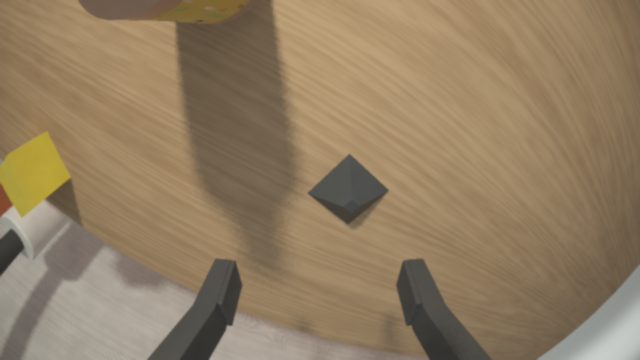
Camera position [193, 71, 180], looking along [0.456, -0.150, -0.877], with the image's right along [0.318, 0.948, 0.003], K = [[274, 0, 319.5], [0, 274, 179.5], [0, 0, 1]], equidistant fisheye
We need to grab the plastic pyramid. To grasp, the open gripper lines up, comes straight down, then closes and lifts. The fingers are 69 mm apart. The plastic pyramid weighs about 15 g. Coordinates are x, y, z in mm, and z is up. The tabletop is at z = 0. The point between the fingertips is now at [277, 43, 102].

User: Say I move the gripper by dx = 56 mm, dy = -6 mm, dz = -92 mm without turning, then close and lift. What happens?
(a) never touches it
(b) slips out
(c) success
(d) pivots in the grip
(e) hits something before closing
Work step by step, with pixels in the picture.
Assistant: Open fingertips: [292, 235] and [376, 234]
Their height above the table: 10 mm
Way in: clear.
Between the pads: nothing. They close 6 mm short of it.
Answer: a
